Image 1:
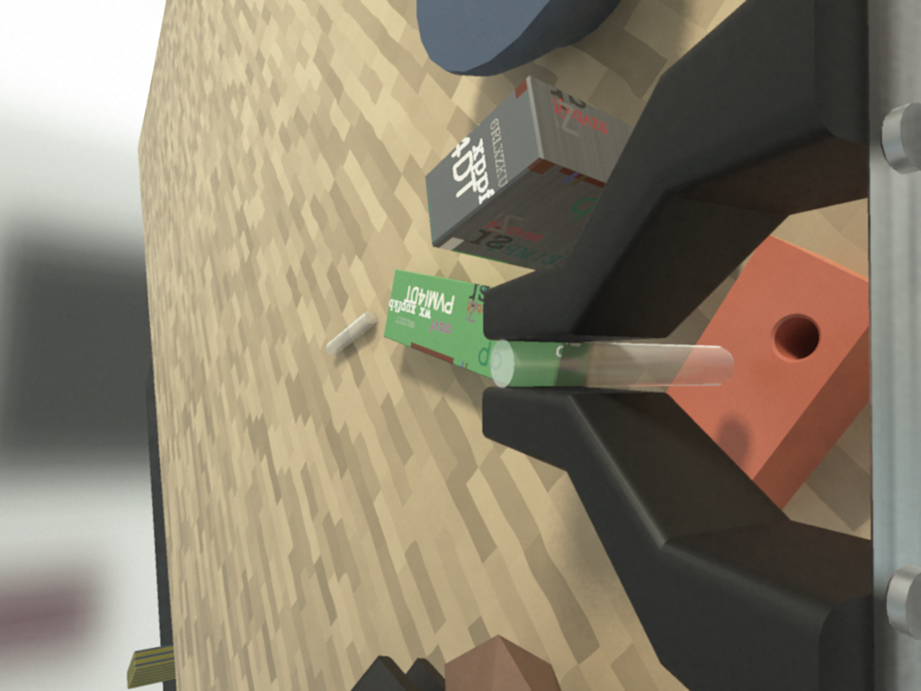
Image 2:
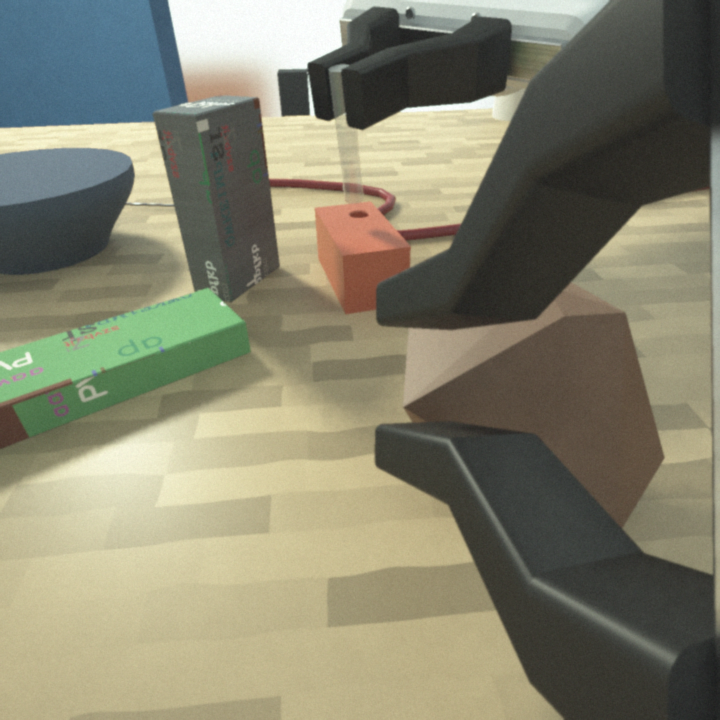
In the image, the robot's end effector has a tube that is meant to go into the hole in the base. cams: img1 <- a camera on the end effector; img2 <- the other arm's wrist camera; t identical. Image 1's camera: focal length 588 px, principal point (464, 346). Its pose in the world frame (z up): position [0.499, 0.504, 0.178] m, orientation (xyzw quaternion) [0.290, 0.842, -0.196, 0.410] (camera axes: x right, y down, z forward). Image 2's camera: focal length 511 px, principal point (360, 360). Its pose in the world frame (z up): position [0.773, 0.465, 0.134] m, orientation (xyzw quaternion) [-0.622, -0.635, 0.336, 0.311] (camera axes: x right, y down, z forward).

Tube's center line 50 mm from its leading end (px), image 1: (517, 363)
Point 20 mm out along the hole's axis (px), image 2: (358, 170)
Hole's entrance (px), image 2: (359, 214)

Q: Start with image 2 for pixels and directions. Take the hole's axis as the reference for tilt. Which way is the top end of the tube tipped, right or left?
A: It's tipped left.
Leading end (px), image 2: (354, 200)
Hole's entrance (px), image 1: (794, 338)
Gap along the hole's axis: 10.7 mm
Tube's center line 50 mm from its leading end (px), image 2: (340, 77)
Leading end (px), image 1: (719, 365)

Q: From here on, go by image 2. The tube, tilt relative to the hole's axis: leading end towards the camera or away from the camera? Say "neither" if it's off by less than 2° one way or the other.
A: Away

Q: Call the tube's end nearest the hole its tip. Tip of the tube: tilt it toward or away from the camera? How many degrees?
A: Toward, 10.3°
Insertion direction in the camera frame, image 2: [0.02, 0.81, 0.58]

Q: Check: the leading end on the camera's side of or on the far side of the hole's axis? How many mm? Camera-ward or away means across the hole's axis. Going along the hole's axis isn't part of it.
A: Camera's side, 12.3 mm

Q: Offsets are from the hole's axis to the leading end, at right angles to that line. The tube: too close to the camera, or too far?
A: Too close
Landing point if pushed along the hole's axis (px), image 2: (355, 223)
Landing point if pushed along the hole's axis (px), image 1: (745, 369)

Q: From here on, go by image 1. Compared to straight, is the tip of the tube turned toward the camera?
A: Yes
